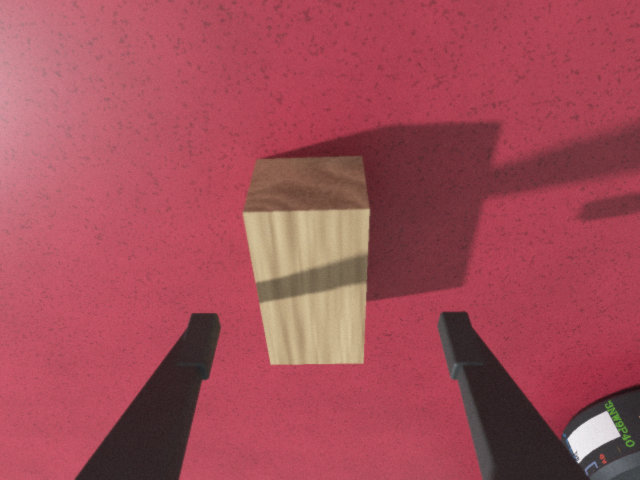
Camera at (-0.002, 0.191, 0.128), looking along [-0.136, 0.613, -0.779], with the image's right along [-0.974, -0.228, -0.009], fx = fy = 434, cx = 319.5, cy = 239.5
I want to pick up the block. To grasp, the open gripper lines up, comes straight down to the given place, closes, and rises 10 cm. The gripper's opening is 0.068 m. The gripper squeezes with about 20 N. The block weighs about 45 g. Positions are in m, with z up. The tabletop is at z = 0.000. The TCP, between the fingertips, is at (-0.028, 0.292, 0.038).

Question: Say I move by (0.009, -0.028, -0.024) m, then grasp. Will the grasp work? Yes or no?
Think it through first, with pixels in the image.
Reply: Open fingertips: (213, 199) and (430, 197)
Their height above the table: 0.014 m
Way in: clear.
The fingers overlap it by 0.017 m from their tips.
Width at the pads: 0.034 m
Once gripped, the pads press on it head-on.
Weight: about 45 g
Center of mass: (313, 267), 0.028 m horizontally from the middle of where it's gripped
The pads can hold that.
Answer: Yes

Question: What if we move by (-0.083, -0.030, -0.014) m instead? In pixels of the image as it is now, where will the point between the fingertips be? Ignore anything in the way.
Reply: (601, 267)

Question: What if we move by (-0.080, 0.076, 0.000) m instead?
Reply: (463, 458)

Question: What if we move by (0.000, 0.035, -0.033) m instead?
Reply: (307, 314)

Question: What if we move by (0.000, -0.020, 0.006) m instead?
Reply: (346, 289)

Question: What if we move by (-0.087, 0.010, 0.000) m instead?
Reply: (562, 377)

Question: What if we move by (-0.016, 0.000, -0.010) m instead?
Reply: (373, 303)
